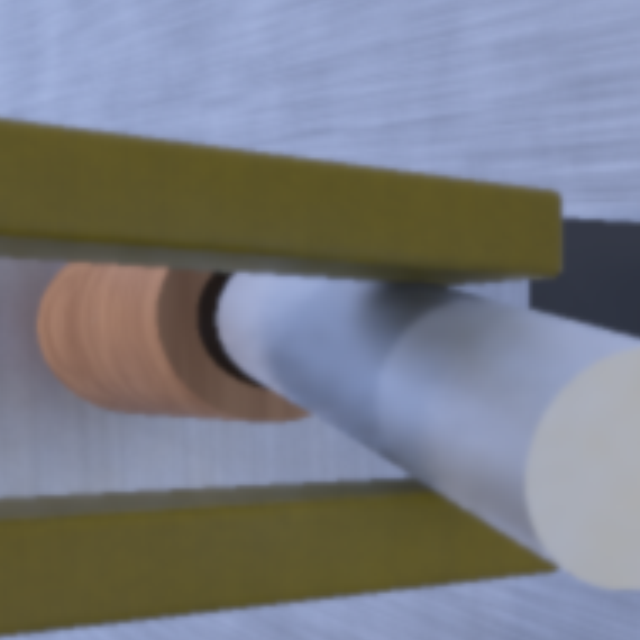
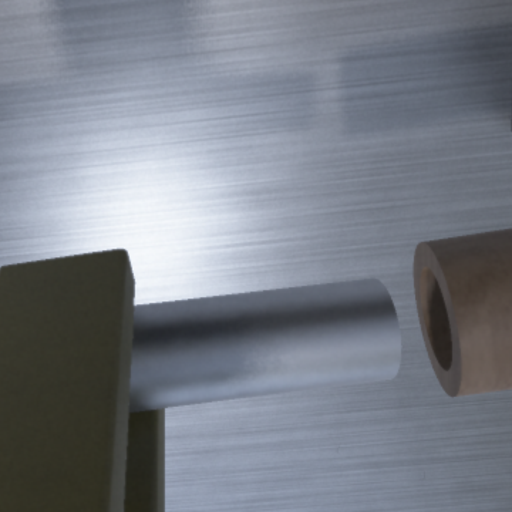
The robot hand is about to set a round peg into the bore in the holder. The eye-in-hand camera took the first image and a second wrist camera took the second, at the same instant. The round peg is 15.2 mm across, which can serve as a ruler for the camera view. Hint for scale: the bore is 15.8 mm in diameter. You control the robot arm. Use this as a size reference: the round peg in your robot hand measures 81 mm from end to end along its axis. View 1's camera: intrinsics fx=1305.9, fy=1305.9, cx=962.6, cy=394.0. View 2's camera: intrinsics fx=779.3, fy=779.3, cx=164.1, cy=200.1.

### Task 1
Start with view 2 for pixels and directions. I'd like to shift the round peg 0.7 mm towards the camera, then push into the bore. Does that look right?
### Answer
Not yet. That move goes the wrong way. Swing the round peg's back end 11 deg away from the camera, pivoting on its tip. Shift the round peg 0.7 mm away from the camera. Then push it straight in.
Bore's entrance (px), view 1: (273, 319)
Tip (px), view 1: (297, 318)
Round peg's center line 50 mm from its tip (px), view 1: (463, 390)
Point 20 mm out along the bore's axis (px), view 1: (350, 313)
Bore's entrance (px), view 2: (435, 318)
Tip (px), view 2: (380, 328)
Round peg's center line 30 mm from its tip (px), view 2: (184, 351)
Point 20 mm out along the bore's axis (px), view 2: (303, 337)
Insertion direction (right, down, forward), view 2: [0.98, -0.16, -0.08]
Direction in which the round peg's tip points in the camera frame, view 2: [0.99, -0.10, 0.11]
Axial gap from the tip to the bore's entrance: 8.4 mm
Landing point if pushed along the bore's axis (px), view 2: (436, 320)
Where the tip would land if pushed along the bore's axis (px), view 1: (266, 321)

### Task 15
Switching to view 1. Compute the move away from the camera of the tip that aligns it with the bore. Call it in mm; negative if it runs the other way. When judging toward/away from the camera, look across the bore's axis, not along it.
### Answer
0.7

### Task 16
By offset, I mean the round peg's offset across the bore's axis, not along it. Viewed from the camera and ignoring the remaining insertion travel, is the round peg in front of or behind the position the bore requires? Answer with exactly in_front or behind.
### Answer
in_front
